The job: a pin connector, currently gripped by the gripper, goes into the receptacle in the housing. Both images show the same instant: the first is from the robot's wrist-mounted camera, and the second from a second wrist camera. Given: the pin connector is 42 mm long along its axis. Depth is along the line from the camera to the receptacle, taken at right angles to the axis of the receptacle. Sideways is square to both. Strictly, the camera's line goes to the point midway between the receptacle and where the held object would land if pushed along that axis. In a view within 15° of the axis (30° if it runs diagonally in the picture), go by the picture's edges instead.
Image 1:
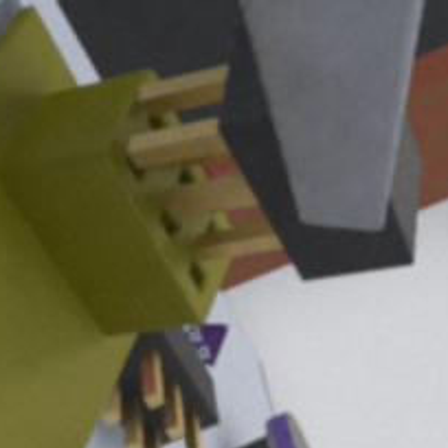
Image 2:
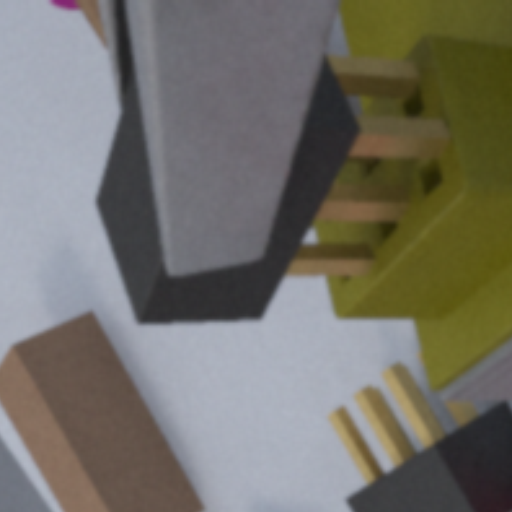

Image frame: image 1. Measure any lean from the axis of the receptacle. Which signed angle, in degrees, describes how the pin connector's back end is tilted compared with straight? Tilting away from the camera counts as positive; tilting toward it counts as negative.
+3°
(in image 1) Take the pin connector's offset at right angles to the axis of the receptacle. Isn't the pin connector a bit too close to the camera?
Yes
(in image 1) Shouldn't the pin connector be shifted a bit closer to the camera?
No
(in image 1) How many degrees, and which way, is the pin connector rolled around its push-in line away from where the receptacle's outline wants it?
12° counterclockwise.
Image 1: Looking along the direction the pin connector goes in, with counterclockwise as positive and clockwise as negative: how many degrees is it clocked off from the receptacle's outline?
12°
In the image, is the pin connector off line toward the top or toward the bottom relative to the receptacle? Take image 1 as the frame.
Toward the top
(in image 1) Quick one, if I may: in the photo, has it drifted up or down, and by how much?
Up, 4.3 mm
